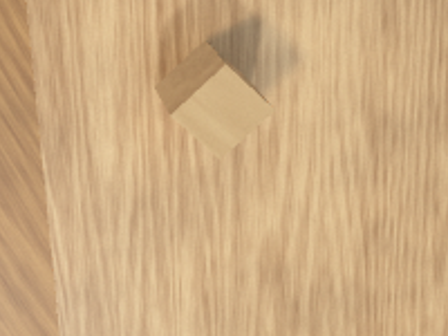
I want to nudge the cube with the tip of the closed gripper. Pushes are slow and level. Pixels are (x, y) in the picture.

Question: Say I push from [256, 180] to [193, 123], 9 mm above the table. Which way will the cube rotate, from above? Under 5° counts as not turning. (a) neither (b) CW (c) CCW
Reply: b
